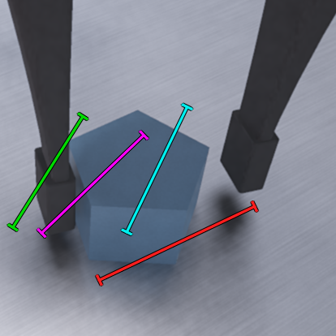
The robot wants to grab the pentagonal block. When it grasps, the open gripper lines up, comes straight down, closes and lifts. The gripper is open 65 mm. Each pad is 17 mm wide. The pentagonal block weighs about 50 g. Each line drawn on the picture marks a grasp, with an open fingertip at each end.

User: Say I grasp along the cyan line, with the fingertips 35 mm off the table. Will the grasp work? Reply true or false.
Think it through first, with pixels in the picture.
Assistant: Open fingertips: (126, 232) and (187, 106)
Way in: clear.
Between the pads: nothing. They close 4 mm short of it.
Answer: false
